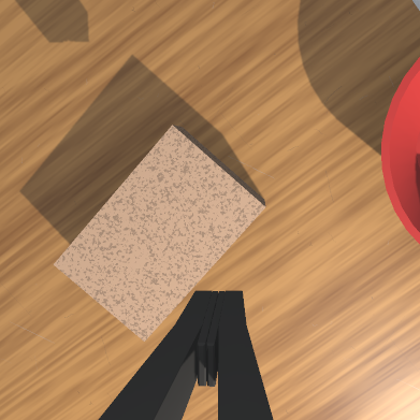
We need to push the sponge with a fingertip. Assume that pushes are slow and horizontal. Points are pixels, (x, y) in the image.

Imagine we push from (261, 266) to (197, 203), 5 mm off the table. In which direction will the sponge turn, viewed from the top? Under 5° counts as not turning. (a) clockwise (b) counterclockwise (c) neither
b
